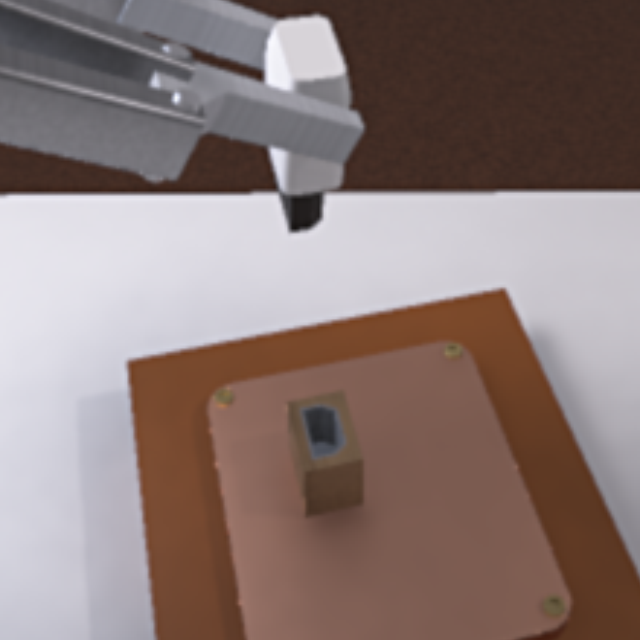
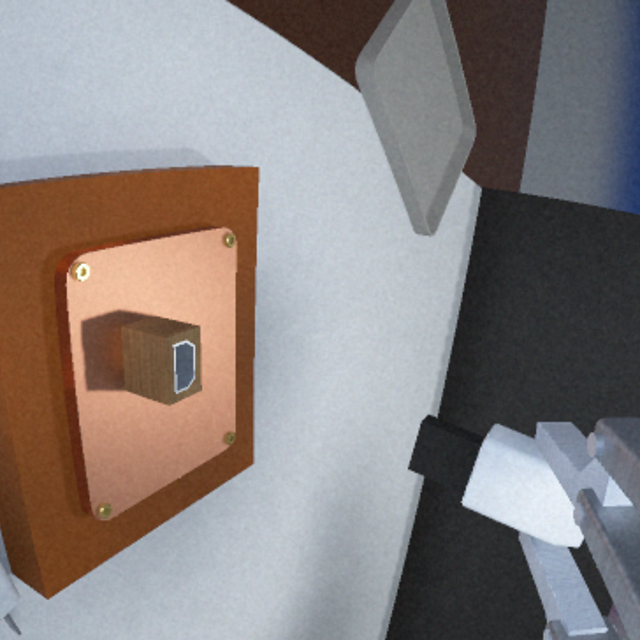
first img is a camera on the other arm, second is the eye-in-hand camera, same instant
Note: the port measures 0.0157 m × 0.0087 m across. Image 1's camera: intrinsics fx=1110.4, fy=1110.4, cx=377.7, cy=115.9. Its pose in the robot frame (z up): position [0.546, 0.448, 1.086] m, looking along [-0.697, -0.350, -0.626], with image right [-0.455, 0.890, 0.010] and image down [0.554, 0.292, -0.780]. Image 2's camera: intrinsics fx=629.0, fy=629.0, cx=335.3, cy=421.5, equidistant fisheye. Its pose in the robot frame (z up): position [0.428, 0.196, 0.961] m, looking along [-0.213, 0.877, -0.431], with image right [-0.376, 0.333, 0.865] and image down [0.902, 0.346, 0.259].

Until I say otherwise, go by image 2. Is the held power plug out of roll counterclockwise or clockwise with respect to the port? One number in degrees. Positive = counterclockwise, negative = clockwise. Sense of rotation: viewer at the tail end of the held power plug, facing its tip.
1

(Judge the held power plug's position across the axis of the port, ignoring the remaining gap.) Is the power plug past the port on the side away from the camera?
No

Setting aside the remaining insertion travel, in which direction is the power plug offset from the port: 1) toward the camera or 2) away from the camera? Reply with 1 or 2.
1

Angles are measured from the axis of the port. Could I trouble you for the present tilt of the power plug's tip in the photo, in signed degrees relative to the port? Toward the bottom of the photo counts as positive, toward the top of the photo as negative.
-6°

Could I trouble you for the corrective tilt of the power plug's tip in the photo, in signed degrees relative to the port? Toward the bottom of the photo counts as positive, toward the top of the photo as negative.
+6°

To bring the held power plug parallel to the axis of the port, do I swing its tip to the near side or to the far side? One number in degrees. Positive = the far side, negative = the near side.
6

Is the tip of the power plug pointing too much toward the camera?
Yes
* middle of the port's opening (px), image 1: (324, 429)
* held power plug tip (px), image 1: (299, 205)
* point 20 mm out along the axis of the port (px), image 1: (322, 384)
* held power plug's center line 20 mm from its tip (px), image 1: (303, 147)
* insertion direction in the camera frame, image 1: [-0.01, 0.78, 0.63]
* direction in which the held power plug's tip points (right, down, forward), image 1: [-0.09, 0.69, 0.72]
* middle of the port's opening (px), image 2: (184, 365)
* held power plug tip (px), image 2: (419, 439)
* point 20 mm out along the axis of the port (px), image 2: (231, 378)
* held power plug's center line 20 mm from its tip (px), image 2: (489, 468)
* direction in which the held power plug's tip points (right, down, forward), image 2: [-0.87, -0.37, 0.33]
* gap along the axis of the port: 85.9 mm
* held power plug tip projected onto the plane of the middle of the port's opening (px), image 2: (176, 368)
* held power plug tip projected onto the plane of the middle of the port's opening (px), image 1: (310, 432)

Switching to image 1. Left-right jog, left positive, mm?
-3.8 mm

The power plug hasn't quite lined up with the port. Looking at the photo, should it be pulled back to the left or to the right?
It should be pulled back to the right.

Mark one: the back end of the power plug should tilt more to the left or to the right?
left
